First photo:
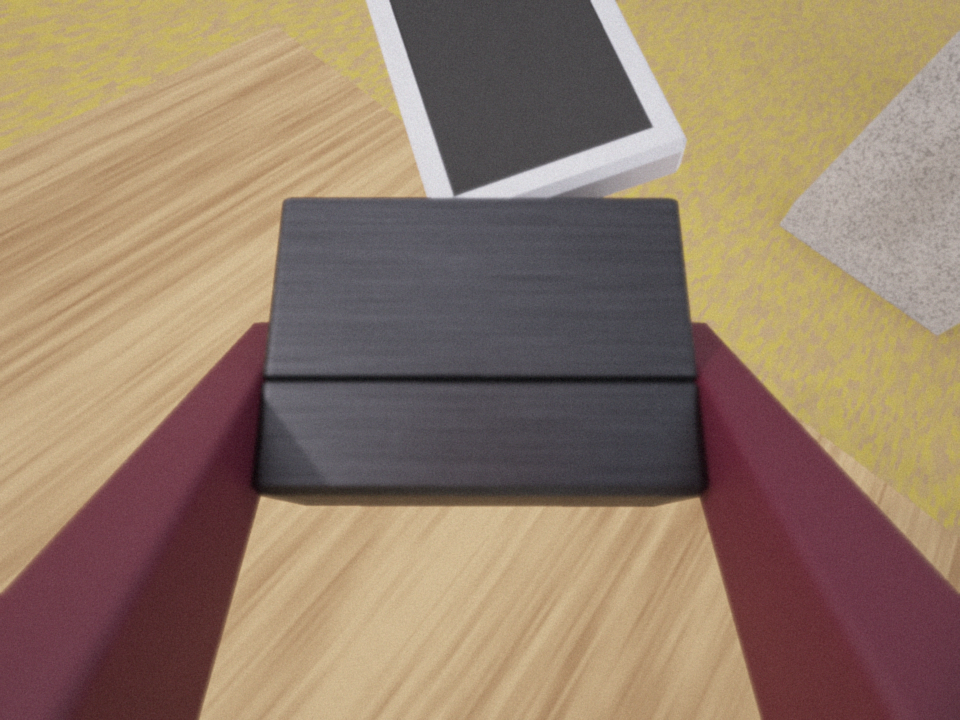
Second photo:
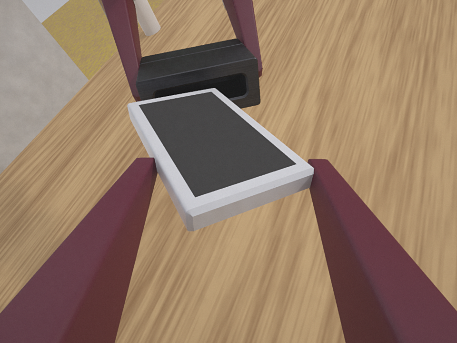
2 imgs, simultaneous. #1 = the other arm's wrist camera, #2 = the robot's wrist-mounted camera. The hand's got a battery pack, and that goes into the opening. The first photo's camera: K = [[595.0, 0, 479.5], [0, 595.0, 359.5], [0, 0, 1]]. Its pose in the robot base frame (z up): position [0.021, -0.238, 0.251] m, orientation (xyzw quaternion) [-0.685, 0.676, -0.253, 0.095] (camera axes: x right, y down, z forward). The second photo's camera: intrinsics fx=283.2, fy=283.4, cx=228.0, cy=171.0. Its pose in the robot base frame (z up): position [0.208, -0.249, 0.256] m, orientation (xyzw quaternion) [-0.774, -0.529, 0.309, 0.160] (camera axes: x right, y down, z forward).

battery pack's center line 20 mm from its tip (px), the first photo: (526, 111)
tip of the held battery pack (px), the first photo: (563, 201)

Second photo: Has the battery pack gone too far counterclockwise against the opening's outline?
No

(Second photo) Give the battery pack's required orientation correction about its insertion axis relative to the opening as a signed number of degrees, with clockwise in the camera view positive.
-8°
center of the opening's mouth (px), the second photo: (201, 94)
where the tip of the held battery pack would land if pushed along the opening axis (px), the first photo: (564, 233)
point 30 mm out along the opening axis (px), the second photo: (209, 121)

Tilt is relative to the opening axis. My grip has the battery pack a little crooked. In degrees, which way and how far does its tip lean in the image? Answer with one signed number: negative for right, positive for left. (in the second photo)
17°

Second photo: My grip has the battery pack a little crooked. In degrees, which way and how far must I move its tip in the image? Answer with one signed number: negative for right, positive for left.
-17°
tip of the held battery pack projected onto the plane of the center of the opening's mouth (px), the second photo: (173, 97)
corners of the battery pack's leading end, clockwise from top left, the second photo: (129, 104), (212, 89), (212, 100), (132, 116)
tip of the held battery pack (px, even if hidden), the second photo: (174, 102)
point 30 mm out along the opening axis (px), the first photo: (480, 89)
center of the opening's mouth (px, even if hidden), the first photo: (480, 237)

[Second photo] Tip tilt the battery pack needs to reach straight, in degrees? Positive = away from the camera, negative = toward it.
+3°

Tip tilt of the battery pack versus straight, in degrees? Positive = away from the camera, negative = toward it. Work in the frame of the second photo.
-3°
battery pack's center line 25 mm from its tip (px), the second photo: (193, 125)

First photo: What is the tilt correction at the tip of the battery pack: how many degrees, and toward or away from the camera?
2° away from the camera

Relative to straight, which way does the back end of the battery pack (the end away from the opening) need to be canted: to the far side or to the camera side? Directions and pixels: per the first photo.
Camera side
